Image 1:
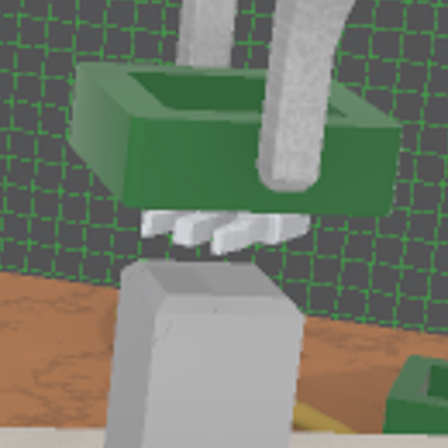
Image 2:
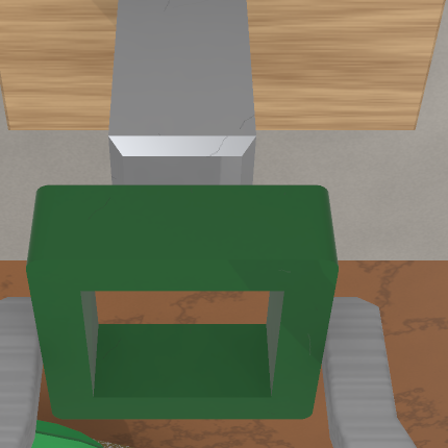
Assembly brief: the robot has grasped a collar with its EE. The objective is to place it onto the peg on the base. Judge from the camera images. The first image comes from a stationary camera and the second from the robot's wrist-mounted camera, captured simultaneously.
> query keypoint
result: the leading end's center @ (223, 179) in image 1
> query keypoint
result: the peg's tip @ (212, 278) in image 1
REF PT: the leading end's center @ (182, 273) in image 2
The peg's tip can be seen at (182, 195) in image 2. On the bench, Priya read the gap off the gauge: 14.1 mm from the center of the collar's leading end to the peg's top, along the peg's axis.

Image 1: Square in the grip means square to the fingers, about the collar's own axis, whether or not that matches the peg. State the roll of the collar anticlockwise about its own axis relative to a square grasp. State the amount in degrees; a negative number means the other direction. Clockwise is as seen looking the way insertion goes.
0
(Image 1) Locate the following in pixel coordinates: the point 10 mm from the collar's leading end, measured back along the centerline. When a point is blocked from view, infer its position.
(232, 107)
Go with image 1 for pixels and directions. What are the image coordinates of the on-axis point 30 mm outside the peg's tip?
(236, 65)
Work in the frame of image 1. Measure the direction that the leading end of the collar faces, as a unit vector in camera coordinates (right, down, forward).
[-0.07, 0.95, 0.30]
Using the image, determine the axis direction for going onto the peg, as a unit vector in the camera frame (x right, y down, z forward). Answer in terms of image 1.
[-0.07, 0.95, 0.30]
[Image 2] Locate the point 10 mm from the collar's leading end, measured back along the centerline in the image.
(182, 334)
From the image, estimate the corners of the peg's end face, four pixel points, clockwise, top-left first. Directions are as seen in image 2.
(122, 156), (242, 156), (237, 232), (127, 232)
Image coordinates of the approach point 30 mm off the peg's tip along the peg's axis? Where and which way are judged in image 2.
(182, 374)
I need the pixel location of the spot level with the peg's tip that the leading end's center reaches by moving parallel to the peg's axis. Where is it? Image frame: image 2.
(182, 195)
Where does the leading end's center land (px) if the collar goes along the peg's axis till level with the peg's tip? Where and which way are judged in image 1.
(212, 278)
